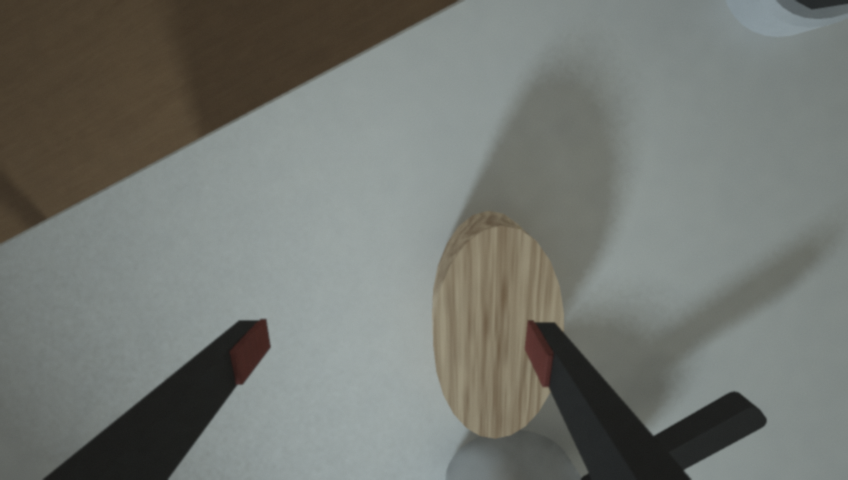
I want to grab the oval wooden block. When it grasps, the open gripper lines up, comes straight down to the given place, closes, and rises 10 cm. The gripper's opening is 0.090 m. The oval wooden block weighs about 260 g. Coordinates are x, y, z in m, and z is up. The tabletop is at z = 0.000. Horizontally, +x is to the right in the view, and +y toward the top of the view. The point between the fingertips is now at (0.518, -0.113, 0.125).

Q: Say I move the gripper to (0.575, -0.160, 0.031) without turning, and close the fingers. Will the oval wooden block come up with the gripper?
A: Yes.

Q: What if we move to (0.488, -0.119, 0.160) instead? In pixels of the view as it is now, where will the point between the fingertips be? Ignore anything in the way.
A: (267, 433)

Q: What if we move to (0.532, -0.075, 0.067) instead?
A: (432, 198)

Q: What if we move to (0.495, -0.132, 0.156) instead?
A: (303, 455)

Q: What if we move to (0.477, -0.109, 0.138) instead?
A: (261, 347)
